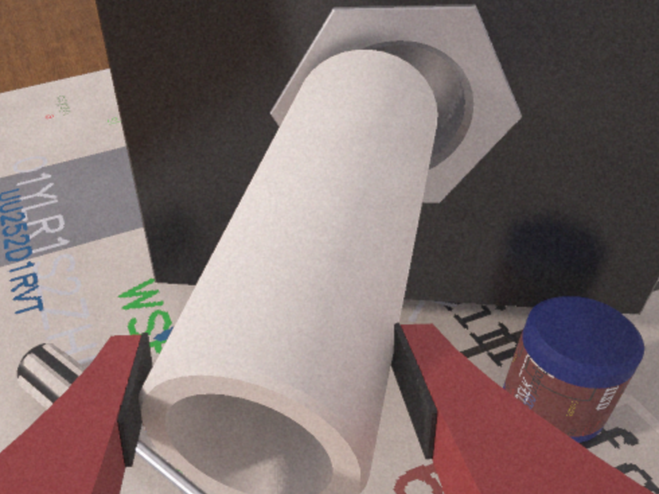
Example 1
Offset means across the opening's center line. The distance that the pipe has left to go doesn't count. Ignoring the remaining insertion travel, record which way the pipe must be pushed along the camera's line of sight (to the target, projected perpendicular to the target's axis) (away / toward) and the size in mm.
Away, 2.8 mm
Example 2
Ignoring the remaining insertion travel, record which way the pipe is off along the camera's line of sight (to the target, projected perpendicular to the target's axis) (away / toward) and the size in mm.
Toward, 2.8 mm
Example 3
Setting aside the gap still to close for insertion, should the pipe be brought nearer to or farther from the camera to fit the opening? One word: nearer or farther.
farther
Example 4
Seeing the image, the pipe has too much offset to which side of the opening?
The left
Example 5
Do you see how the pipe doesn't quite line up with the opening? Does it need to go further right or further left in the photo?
It needs to go further right.
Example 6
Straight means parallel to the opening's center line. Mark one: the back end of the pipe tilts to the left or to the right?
left
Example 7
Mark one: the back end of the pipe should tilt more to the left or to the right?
right
